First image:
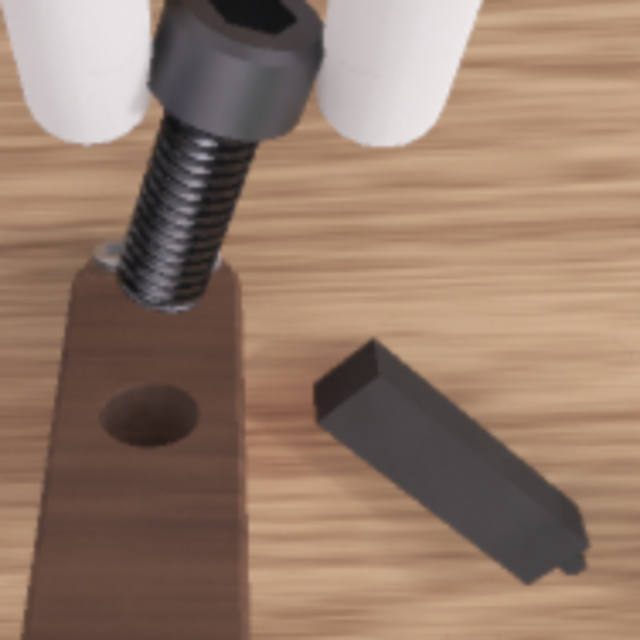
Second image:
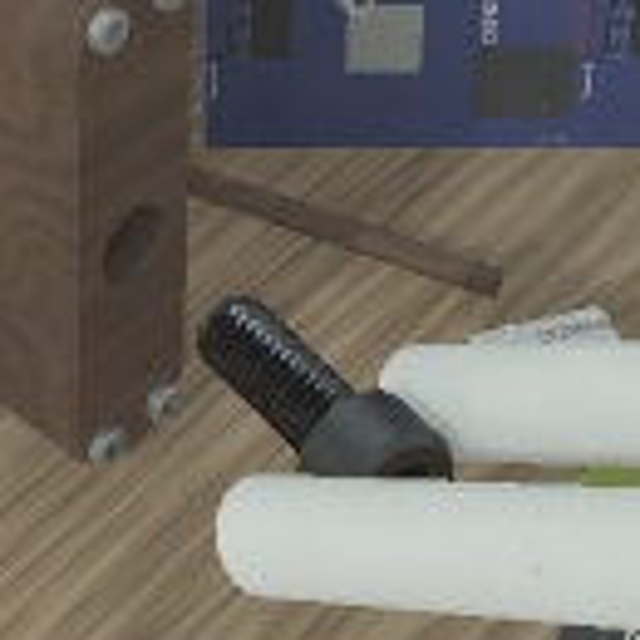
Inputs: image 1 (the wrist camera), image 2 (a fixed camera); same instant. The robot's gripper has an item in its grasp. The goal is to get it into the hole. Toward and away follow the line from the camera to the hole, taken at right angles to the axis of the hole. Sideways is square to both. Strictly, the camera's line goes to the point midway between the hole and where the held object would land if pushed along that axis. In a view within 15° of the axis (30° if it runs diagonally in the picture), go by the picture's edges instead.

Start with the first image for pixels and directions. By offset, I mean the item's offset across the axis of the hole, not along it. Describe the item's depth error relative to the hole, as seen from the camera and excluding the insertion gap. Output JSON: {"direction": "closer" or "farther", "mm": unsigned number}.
{"direction": "farther", "mm": 1.9}
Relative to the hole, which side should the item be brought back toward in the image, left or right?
Left
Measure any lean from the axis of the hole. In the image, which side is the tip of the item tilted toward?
Left
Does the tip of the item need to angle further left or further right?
Further right
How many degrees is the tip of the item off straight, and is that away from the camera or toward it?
5.8°, away from the camera
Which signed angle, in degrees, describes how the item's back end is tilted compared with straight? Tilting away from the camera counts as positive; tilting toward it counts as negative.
-5.8°
